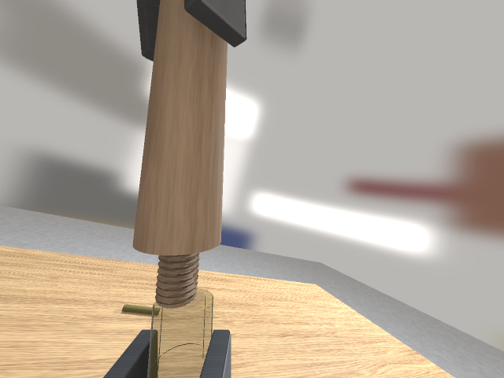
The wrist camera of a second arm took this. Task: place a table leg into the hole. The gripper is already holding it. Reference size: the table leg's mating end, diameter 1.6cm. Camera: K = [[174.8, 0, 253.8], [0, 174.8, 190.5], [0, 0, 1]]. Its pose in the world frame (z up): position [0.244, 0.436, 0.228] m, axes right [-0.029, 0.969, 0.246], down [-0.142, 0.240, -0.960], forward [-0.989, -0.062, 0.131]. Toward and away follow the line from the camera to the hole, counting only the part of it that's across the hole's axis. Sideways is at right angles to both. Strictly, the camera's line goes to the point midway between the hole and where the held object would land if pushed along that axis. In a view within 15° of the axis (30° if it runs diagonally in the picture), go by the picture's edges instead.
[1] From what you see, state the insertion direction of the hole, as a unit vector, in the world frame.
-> [0.00, 0.25, -0.97]
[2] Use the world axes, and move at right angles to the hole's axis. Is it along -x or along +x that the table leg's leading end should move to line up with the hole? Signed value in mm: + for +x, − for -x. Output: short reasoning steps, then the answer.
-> Move right ≈ 3.1 mm, along [-0.39, 0.89, 0.23]
Move to the far side ≈ 1.9 mm, along [-0.92, -0.38, -0.10]
x: 3.1 × -0.39 + 1.9 × -0.92 = -3.0 mm
=> -3.0
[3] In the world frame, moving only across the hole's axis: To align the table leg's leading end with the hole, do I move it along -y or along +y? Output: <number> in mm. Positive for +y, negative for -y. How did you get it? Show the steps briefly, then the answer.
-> Move right ≈ 3.1 mm, along [-0.39, 0.89, 0.23]
Move to the far side ≈ 1.9 mm, along [-0.92, -0.38, -0.10]
y: 3.1 × 0.89 + 1.9 × -0.38 = 2.0 mm
=> 2.0
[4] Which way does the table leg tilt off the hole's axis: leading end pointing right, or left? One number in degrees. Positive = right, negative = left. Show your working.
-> Leading end at (176, 296)
50 mm back along its center line: (185, 175)
If it were straight, that would be at (183, 177)
The difference has a component of 1.6 px right
At about 2.5 px/mm, that's 1.6 / 2.5 = 0.6 mm
Its tail end leans asin(0.6 / 50) = 1° that way, so its leading end points left
=> -1
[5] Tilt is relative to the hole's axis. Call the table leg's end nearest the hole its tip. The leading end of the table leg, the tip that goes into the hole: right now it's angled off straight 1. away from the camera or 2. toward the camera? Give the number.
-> 1
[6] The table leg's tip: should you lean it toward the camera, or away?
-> toward
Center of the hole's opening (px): (184, 299)
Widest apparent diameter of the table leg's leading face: 39 px
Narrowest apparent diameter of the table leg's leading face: 20 px
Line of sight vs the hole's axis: 68°
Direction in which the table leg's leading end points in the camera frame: [-0.07, 1.00, 0.00]
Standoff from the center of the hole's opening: 2.3 mm
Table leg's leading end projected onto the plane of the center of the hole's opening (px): (176, 302)
